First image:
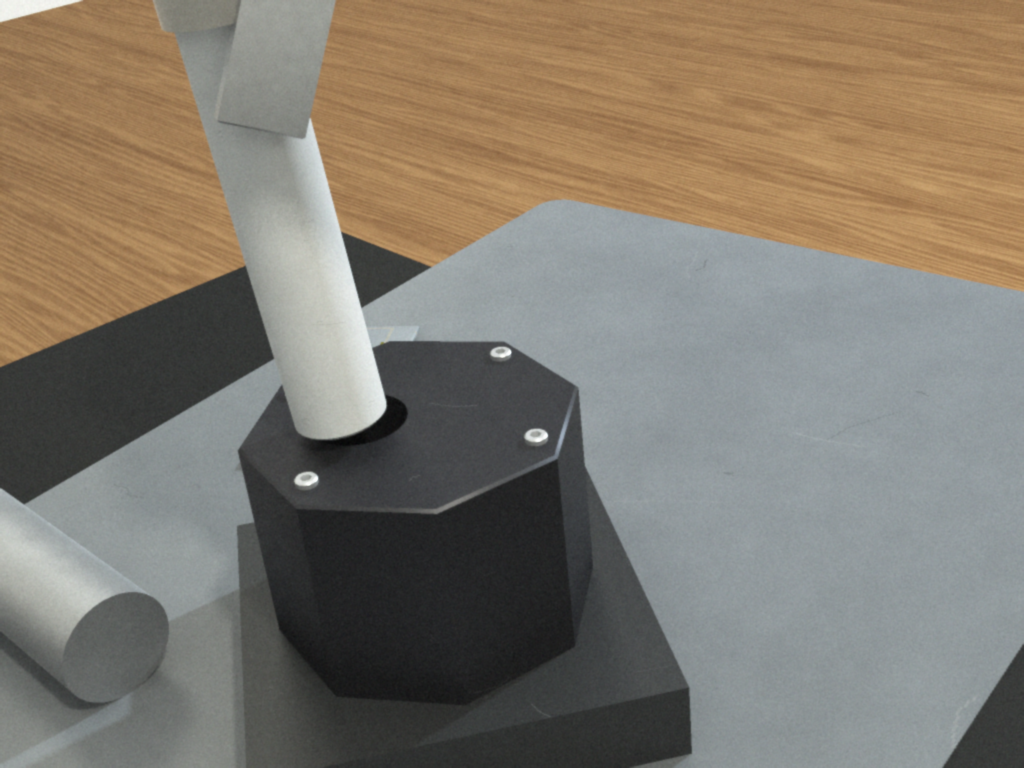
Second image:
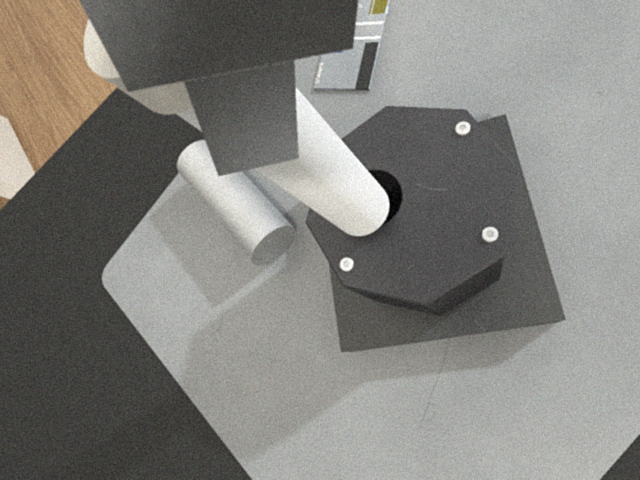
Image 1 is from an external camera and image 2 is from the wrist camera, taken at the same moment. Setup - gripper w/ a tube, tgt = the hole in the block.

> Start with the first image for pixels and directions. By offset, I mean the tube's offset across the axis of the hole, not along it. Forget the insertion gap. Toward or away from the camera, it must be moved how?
Away from the camera
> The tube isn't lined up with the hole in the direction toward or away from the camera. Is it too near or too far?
Too near
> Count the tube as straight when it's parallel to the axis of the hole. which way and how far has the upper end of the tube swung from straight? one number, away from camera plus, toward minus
+2°
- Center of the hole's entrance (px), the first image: (358, 418)
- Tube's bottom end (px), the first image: (341, 417)
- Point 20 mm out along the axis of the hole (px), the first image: (345, 345)
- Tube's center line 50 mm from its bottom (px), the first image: (285, 222)
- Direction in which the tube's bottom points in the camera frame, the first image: [0.18, 0.86, 0.47]
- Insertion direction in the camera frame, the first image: [0.10, 0.87, 0.49]
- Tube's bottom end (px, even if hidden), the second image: (362, 209)
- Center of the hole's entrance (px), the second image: (371, 198)
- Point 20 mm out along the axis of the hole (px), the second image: (358, 179)
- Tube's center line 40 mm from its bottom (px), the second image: (316, 168)
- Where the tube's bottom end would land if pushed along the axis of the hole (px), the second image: (364, 212)
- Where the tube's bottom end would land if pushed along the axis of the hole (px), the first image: (344, 432)
